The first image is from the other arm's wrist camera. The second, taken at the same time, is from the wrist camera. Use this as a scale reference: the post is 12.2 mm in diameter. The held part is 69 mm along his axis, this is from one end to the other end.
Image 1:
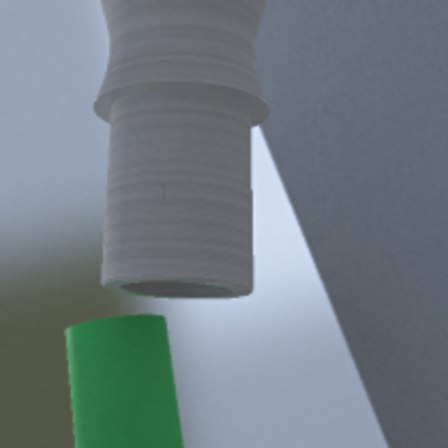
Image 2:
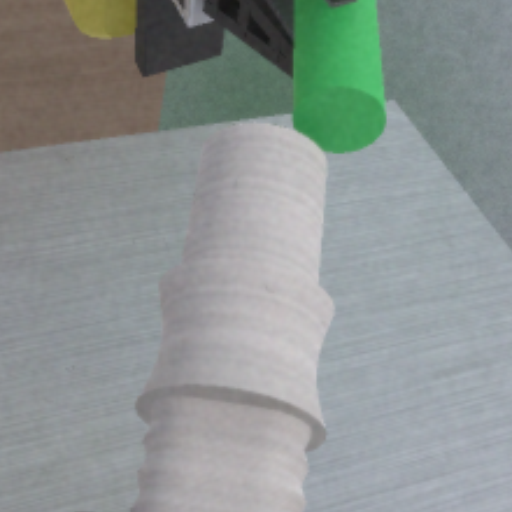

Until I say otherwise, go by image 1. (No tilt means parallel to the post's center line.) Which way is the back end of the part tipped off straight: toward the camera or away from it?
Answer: The back end is tipped toward the camera.
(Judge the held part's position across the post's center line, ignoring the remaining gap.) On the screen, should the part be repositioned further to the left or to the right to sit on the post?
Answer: It should be repositioned further to the left.
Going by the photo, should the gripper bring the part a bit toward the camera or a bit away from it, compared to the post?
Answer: A bit away from the camera, 8.8 mm.
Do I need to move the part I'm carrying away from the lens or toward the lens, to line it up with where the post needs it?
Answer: I need to move it away from the lens.
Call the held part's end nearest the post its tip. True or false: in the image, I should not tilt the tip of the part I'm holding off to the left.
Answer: True
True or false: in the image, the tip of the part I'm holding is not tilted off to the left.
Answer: False
